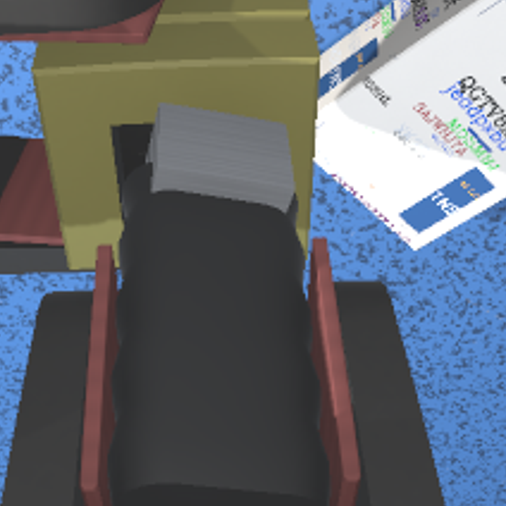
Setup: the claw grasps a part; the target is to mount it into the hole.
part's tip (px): (208,159)
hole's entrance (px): (181,174)
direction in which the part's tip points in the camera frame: [-0.02, -0.81, 0.58]
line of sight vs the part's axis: 38.3°
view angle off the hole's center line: 39.2°
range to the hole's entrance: 7.9 cm
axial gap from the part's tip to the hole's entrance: 3 mm
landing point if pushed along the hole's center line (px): (208,139)
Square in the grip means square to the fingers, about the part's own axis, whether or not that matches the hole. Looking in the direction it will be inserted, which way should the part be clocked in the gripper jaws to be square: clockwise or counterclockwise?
Counterclockwise
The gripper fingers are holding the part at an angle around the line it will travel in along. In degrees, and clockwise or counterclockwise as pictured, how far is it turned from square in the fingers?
14.3 degrees, clockwise
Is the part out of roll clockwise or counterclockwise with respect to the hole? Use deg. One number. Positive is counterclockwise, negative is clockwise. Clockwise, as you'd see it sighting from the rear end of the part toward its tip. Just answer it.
-14.3
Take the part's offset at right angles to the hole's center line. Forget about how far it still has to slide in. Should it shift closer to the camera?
No
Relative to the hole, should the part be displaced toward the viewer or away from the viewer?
Away from the viewer
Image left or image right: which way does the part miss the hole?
Image right
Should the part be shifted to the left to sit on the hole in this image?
Yes
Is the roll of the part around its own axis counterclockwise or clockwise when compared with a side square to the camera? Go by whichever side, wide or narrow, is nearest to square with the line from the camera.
clockwise
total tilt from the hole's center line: 0.0°
